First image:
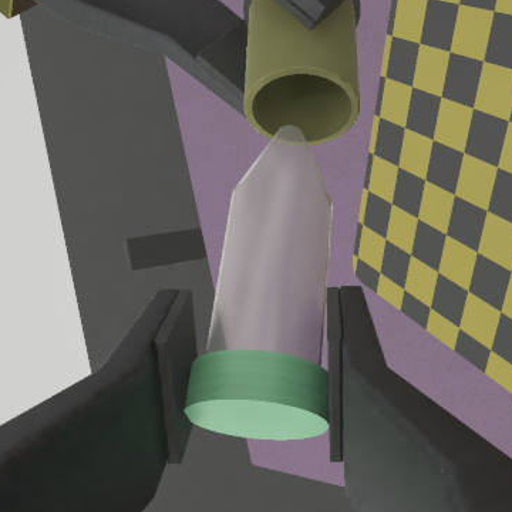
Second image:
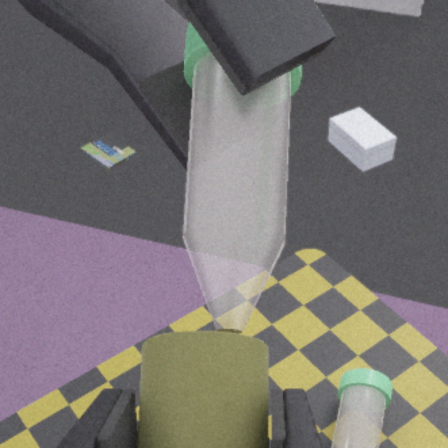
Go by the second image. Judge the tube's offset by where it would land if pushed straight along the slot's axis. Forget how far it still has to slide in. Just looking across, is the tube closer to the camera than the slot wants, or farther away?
closer

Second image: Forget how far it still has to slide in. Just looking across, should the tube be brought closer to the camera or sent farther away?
farther away

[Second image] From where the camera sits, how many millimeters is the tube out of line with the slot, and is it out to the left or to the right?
5 mm, to the right

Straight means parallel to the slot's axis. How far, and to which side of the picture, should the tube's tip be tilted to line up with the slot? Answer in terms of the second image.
2° to the right

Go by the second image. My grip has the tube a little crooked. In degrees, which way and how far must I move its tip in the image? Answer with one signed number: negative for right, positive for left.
-2°

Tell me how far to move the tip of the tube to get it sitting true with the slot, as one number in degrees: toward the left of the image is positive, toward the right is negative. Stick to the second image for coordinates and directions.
-2°

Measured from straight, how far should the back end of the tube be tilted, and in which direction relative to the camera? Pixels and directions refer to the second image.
4°, away from the camera

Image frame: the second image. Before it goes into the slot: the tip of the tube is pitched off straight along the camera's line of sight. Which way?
Away from the lens
